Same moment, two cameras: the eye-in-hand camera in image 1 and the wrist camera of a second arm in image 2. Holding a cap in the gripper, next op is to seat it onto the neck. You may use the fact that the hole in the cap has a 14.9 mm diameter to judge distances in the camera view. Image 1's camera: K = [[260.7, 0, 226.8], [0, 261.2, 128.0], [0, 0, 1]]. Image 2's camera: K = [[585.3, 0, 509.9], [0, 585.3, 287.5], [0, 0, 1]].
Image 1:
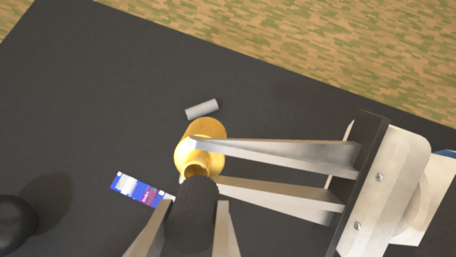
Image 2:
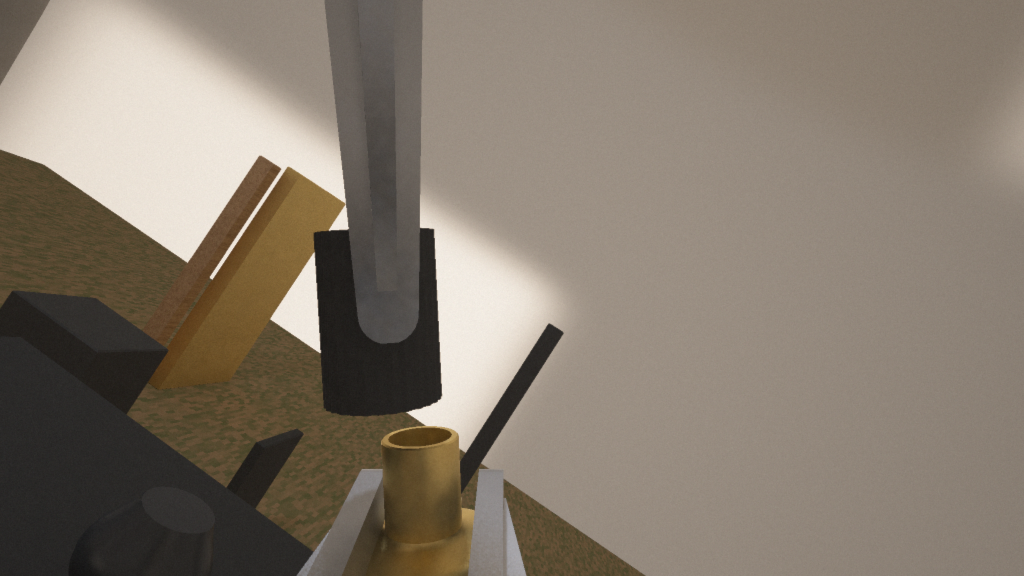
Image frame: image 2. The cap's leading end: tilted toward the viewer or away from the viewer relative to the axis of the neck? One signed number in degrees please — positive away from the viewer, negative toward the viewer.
0.3
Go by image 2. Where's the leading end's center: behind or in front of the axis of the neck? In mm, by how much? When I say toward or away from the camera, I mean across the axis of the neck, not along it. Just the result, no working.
3.4 mm in front
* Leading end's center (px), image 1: (199, 192)
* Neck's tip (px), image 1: (194, 174)
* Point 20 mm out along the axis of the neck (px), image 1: (188, 193)
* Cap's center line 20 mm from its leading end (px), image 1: (193, 217)
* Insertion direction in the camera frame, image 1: [0.02, -0.28, 0.96]
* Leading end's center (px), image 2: (384, 400)
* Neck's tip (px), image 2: (420, 436)
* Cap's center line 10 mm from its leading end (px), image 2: (381, 344)
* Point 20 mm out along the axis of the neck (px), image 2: (415, 330)
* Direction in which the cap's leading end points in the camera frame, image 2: [0.04, 1.00, 0.06]
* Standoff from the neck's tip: 8.2 mm
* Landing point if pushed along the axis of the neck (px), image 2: (386, 445)
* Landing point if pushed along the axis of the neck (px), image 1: (200, 184)
